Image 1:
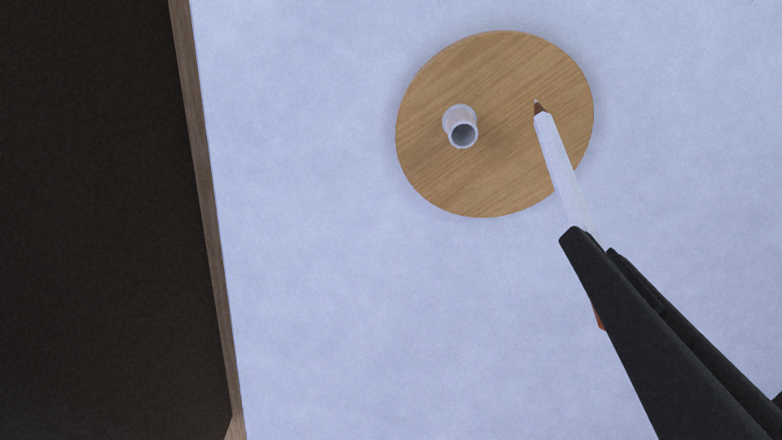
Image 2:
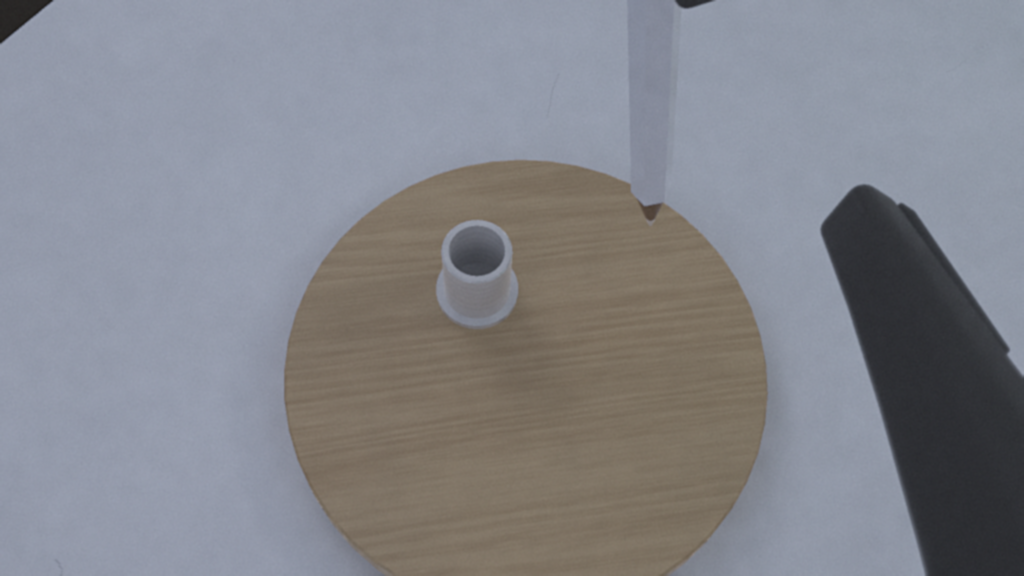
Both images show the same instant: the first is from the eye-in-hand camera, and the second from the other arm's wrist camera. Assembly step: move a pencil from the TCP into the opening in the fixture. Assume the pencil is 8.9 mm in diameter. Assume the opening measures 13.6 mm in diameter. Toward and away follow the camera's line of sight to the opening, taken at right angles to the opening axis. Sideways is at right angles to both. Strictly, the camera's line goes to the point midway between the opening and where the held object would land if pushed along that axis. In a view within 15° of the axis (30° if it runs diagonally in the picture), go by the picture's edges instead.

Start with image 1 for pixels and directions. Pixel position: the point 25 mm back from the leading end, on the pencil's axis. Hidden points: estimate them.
(543, 124)
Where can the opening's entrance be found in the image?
(463, 135)
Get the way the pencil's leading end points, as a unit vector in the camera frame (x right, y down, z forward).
[0.10, -0.67, 0.74]
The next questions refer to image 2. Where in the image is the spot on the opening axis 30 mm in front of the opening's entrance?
(476, 188)
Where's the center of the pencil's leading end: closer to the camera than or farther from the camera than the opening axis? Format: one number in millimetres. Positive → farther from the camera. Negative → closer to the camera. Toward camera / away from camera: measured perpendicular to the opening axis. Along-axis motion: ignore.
+8.2
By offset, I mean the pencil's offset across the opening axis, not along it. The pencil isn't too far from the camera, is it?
Yes, it is.
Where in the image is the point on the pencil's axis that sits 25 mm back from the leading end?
(651, 179)
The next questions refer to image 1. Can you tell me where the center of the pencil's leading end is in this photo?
(535, 99)
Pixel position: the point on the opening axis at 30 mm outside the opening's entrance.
(470, 157)
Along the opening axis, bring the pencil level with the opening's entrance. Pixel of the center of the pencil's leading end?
(530, 94)
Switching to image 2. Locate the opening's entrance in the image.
(476, 250)
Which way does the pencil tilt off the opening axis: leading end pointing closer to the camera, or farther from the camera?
farther
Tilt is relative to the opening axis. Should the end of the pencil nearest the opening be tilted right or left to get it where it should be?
left
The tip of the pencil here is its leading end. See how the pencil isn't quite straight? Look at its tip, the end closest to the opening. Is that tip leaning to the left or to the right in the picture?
Right
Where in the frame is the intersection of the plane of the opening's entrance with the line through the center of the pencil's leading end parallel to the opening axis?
(645, 242)
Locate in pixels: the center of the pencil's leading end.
(650, 224)
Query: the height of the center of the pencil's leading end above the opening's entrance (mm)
9.6
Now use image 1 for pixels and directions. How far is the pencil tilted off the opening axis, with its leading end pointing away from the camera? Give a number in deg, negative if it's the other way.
-5
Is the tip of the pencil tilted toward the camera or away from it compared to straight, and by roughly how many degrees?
Toward the camera, 5°
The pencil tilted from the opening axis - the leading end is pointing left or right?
right
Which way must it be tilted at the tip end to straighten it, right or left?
left
